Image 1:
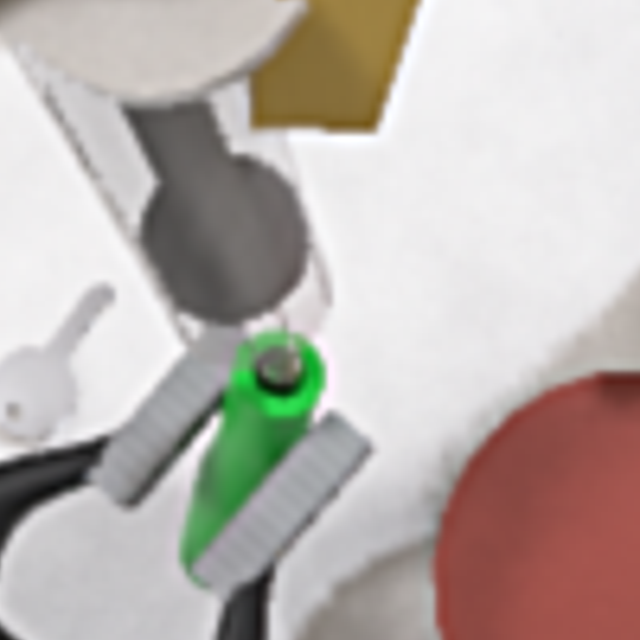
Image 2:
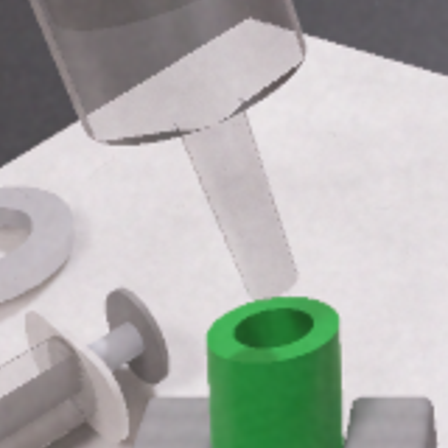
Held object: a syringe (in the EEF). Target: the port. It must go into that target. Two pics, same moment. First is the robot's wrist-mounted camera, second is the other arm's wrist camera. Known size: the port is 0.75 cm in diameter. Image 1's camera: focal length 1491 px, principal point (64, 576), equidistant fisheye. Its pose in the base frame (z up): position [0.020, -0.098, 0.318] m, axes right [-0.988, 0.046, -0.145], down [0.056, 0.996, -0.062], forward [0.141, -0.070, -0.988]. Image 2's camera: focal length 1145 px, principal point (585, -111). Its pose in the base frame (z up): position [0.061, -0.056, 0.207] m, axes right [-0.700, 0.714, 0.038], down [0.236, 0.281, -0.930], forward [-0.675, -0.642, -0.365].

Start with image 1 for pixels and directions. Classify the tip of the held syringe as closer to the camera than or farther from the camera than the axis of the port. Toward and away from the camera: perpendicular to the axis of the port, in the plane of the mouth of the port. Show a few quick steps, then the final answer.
Image 1: tip at (281, 365), port at (280, 372)
Image 2: tip at (273, 283), port at (273, 327)
Let g be the gap along the axis, d the offset away from image 1's camera, and s the offset to the right in image 1
s ≈ -0.1 mm
In image 1 it looks 0.8 mm out along the axis: 0.41 g + 0.91 d = 0.8
In image 2 it looks 3.9 mm out along the axis: 0.89 g + 0.46 d + 0.07 s = 3.9
Solving: g = 5.1 mm, d = -1.4 mm
So: Closer
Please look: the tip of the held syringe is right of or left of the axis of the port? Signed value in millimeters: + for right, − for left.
-0.1
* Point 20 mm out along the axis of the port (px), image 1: (301, 306)
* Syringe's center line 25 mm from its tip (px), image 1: (243, 279)
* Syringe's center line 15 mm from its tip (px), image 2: (222, 148)
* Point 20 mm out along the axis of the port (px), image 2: (266, 127)
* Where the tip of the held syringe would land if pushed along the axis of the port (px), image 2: (275, 335)
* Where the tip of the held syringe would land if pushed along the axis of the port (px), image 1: (276, 381)
